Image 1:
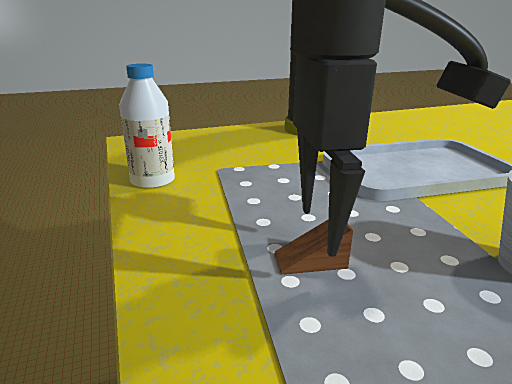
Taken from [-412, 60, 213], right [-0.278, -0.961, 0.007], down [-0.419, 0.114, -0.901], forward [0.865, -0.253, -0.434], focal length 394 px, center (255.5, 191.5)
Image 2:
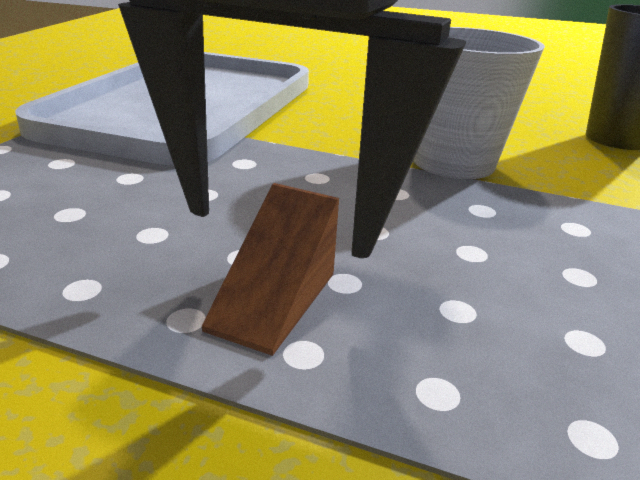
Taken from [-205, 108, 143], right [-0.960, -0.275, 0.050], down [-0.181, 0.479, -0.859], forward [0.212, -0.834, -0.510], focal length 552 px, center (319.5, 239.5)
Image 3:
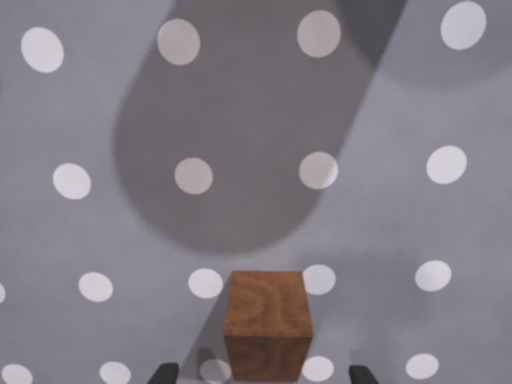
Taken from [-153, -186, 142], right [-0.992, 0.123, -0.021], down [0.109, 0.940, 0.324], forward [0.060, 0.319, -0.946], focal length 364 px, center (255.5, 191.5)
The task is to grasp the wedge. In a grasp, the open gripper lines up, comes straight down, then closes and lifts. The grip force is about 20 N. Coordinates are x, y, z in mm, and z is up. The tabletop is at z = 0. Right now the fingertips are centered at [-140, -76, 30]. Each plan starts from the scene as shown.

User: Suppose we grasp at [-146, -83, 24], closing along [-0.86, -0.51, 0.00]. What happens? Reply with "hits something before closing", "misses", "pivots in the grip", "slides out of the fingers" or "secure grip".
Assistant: slides out of the fingers

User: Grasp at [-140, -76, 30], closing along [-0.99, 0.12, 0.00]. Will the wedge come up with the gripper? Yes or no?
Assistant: No

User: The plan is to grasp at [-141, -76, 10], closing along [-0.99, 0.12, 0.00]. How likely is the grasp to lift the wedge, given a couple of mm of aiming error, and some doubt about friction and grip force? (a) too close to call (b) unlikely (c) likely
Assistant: c

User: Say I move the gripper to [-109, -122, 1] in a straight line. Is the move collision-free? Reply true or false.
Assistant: false

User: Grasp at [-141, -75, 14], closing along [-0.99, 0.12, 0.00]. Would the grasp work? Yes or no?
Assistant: Yes

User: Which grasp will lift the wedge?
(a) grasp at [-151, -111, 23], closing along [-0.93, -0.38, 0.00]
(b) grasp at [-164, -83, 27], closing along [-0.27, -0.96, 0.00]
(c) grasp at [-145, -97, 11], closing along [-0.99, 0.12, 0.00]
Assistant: (c)
